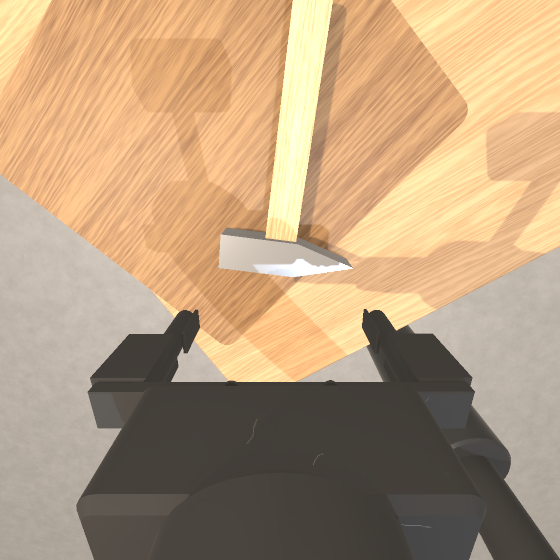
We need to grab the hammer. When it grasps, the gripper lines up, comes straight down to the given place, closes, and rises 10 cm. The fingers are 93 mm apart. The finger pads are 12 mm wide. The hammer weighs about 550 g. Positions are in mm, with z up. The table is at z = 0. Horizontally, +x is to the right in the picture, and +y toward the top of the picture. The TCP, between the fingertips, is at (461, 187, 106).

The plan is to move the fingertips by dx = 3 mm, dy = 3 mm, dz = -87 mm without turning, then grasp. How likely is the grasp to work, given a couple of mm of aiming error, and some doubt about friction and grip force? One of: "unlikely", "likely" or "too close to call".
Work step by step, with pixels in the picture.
Open fingertips: (228, 266) and (340, 266)
Their height above the table: 18 mm
Way in: a finger hits the hammer at (226, 263).
Answer: unlikely

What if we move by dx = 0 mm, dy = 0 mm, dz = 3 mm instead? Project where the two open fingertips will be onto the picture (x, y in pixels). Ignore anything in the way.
(198, 320) and (363, 320)

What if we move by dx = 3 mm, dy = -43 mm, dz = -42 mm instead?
(222, 342) and (346, 342)

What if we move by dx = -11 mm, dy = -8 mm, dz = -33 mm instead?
(195, 305) and (332, 305)

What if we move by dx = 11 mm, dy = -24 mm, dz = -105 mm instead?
(241, 287) and (342, 287)

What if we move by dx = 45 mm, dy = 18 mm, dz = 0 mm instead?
(278, 289) and (448, 289)

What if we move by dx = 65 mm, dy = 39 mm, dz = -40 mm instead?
(309, 236) and (453, 235)

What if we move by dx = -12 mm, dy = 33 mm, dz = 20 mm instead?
(156, 276) and (354, 276)

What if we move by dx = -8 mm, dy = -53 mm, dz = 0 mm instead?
(194, 392) and (341, 392)
